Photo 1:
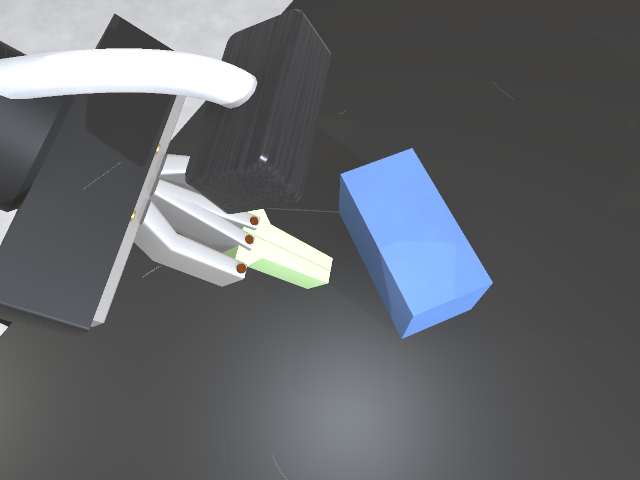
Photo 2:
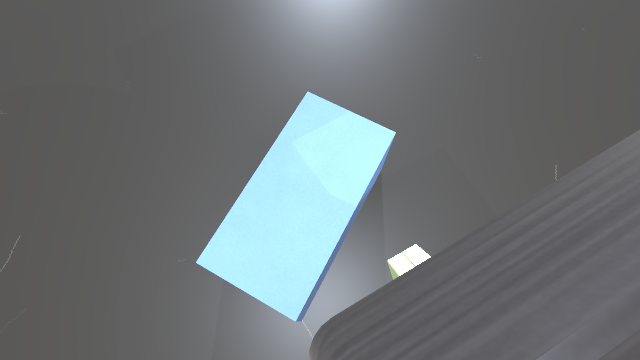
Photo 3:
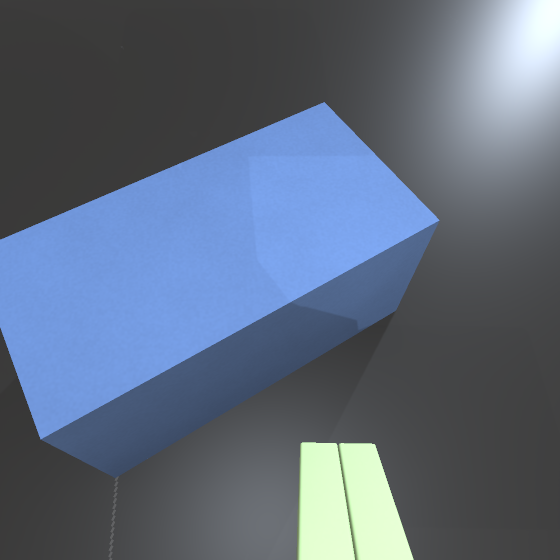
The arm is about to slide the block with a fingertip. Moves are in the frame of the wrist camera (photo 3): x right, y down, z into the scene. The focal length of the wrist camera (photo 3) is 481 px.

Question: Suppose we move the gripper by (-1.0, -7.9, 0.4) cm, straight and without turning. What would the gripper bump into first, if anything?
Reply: The block

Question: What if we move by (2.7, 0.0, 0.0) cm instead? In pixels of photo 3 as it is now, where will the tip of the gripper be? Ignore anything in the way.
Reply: (465, 481)

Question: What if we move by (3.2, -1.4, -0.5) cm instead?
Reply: (504, 422)

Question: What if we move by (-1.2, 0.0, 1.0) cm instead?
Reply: (278, 461)

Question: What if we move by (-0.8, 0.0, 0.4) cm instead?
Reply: (293, 472)

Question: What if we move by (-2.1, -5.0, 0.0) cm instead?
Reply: (232, 238)
